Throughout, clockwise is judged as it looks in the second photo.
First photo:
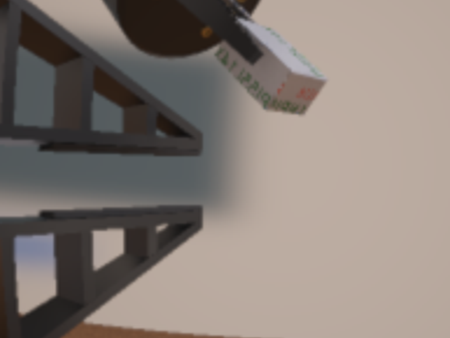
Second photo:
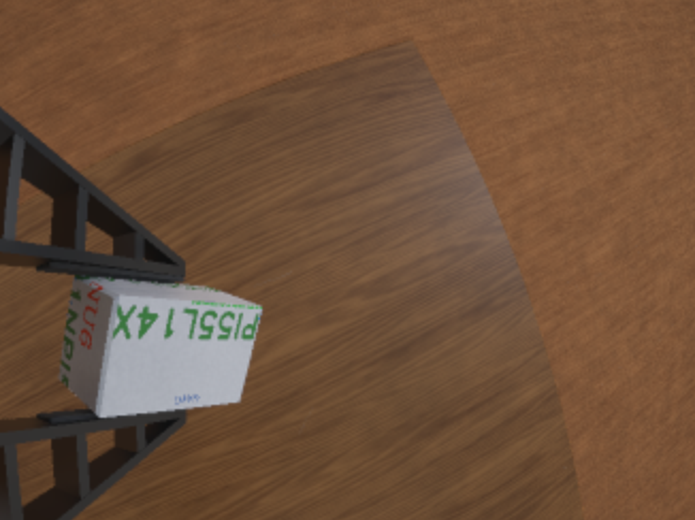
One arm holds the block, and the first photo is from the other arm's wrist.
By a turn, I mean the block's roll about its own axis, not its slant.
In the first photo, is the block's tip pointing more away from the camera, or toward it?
Toward
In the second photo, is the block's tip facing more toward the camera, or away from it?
Away
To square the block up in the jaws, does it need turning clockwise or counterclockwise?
Counterclockwise
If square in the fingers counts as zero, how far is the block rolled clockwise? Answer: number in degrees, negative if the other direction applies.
18.6
